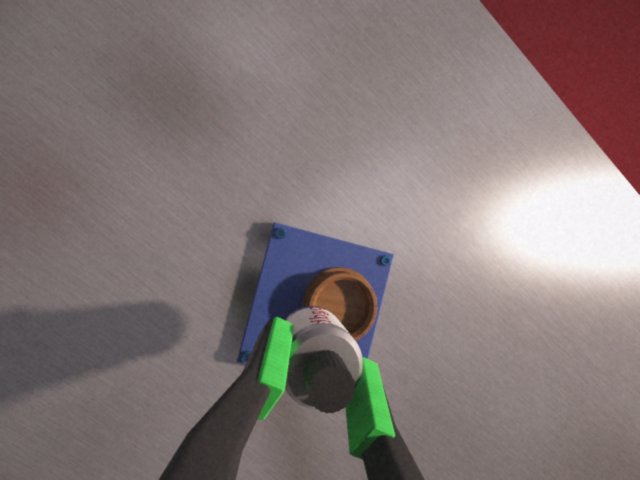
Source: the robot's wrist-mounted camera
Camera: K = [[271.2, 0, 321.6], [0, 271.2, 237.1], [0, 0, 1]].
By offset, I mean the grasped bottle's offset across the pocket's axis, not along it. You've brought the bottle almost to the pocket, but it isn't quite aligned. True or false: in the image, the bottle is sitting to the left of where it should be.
True

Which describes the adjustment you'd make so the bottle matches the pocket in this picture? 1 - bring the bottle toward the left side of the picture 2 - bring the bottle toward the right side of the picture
2

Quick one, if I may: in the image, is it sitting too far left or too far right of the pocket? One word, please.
left

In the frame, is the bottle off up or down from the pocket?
down

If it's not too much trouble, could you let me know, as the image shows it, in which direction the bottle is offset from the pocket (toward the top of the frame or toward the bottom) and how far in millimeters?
Toward the bottom of the frame, 5.8 mm
